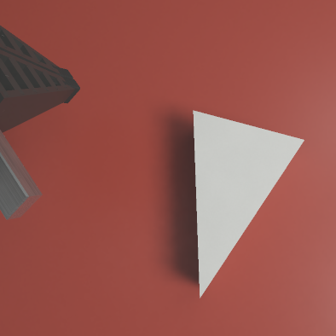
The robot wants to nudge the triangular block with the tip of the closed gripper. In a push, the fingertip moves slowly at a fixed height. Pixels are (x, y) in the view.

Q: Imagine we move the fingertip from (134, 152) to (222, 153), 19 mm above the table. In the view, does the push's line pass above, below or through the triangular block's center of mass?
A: Above it

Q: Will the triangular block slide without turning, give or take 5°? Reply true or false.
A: false
